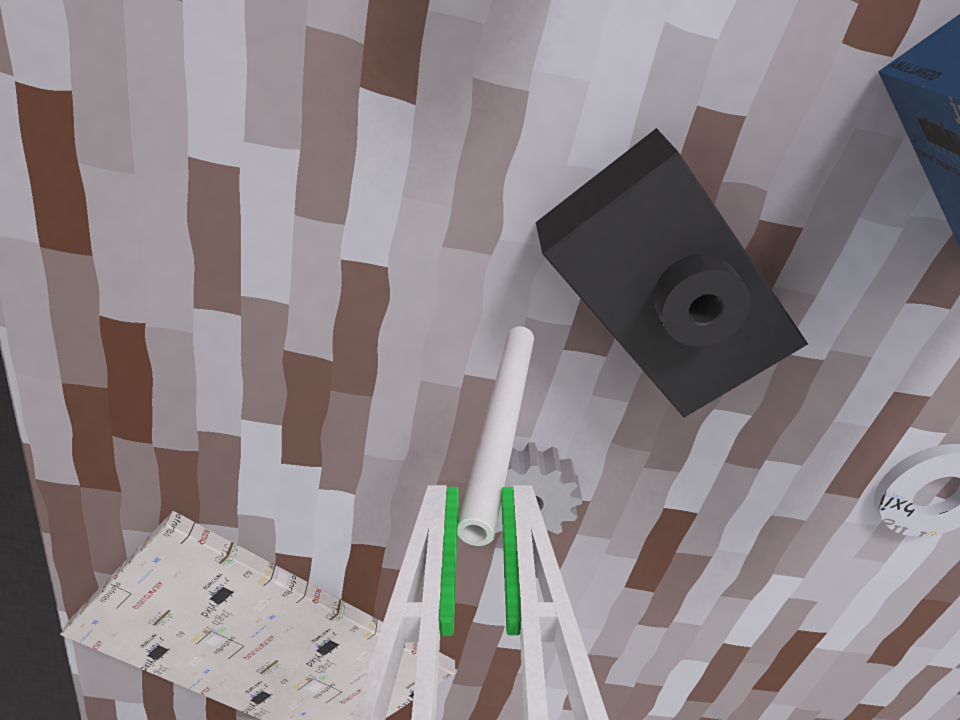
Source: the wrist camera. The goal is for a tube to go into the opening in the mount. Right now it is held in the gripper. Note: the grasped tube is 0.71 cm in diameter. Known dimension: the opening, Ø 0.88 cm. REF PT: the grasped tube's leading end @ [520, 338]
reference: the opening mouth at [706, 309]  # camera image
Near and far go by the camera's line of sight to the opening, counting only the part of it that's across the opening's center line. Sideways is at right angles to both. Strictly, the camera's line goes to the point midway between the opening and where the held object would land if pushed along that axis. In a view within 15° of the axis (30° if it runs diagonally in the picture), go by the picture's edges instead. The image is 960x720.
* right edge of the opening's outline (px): [722, 303]
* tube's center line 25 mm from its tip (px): [507, 392]
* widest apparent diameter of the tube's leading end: 26 px
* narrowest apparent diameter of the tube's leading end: 22 px
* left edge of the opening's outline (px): [689, 315]
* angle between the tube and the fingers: 9.9°
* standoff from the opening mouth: 2 mm
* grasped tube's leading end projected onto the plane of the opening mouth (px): [520, 333]
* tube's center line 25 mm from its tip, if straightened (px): [527, 392]

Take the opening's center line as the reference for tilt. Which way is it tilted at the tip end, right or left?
right

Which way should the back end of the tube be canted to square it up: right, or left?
It should be canted right.
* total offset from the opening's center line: 50 mm
